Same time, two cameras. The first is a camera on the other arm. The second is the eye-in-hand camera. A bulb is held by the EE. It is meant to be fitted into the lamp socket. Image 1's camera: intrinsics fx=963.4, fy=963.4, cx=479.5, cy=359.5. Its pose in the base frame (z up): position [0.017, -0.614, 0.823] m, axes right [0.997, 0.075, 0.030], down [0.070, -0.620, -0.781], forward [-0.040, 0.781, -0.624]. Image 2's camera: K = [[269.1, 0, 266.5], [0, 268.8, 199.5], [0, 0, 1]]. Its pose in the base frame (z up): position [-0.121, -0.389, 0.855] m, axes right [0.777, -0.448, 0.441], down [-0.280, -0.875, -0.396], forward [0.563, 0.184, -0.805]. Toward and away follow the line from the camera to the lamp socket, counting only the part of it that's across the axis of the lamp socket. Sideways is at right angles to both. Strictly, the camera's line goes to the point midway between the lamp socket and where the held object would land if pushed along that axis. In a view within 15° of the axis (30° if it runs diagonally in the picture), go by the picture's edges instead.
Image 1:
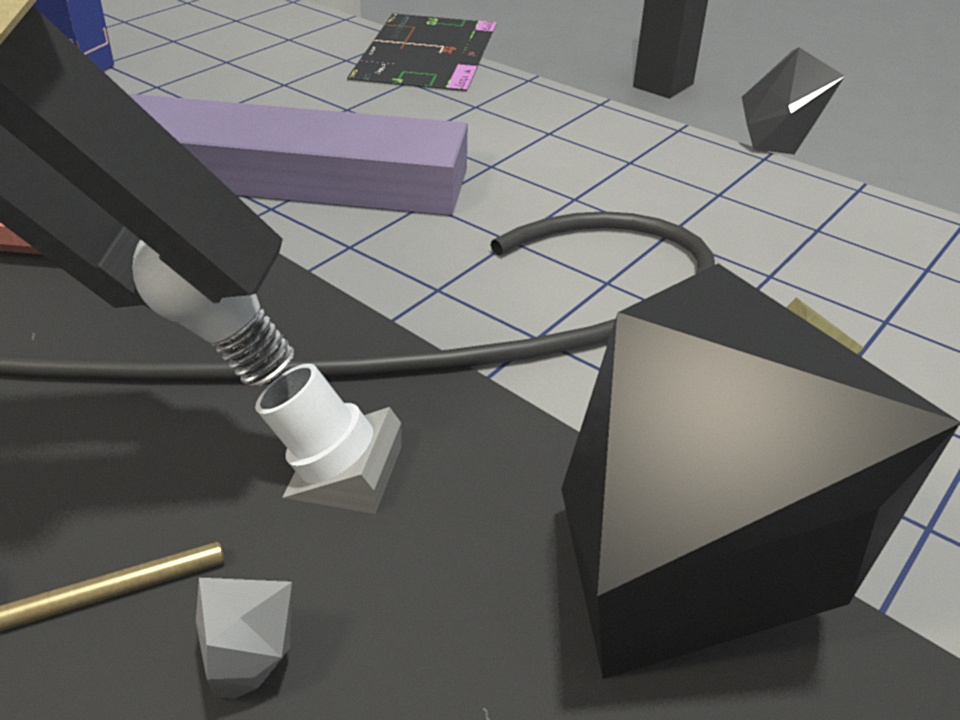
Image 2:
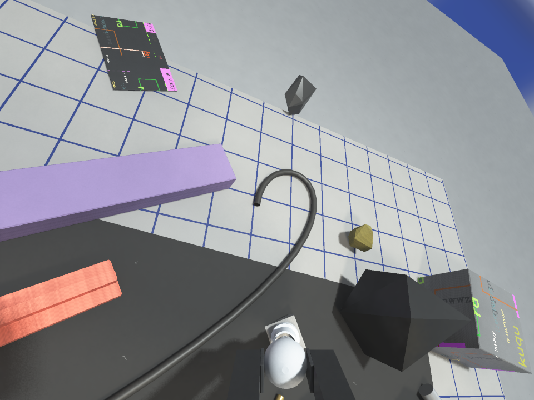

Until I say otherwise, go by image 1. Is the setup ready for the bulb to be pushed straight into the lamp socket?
Yes. It's lined up and straight, so push it straight in.
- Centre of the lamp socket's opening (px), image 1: [285, 388]
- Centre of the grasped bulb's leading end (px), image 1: [270, 368]
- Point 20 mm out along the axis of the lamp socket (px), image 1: [233, 323]
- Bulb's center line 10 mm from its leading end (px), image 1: [244, 335]
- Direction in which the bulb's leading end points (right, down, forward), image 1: [0.49, 0.74, 0.46]
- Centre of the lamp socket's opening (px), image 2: [285, 344]
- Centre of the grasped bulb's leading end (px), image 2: [285, 347]
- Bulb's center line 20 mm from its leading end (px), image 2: [285, 356]
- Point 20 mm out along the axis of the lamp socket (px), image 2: [285, 353]
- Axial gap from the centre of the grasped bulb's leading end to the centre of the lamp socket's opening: 6.1 mm
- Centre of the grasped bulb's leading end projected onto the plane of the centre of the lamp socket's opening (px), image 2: [285, 344]
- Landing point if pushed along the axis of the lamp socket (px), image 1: [286, 387]
